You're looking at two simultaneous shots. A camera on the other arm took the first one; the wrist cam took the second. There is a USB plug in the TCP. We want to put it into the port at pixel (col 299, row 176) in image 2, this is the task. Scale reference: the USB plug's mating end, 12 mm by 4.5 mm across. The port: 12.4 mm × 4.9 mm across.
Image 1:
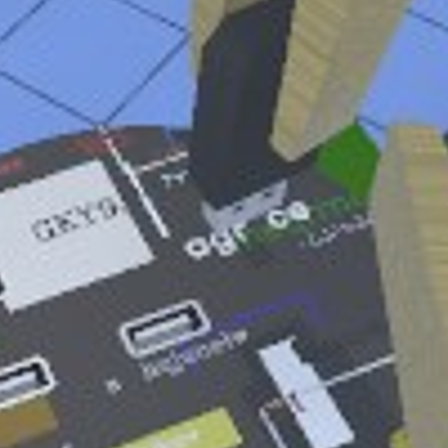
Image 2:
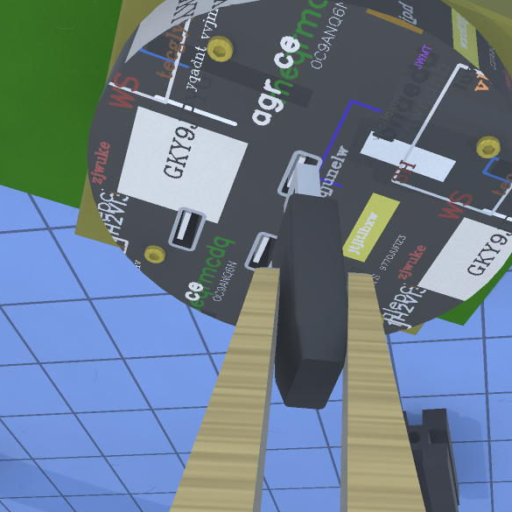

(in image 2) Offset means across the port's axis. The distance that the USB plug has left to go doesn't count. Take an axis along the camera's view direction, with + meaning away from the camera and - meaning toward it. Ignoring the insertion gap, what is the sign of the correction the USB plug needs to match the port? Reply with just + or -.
+
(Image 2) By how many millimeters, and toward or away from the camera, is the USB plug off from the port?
15 mm toward the camera.
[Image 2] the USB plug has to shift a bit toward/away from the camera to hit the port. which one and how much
away, 15 mm
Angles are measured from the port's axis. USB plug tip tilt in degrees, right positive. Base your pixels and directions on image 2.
-8
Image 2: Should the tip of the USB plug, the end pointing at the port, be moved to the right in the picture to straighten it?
Yes
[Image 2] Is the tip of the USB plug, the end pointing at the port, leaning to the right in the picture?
No
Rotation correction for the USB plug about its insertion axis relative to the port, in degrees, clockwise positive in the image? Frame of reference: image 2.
+6
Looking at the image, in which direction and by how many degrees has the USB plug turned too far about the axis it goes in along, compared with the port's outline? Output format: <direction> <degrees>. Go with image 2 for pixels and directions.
counterclockwise 6
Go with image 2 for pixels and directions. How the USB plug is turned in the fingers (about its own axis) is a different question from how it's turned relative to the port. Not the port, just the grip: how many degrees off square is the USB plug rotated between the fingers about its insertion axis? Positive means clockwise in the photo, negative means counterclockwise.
12°
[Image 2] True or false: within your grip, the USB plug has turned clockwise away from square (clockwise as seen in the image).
True
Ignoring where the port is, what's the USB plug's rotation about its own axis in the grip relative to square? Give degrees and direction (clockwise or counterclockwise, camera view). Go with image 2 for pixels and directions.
12° clockwise
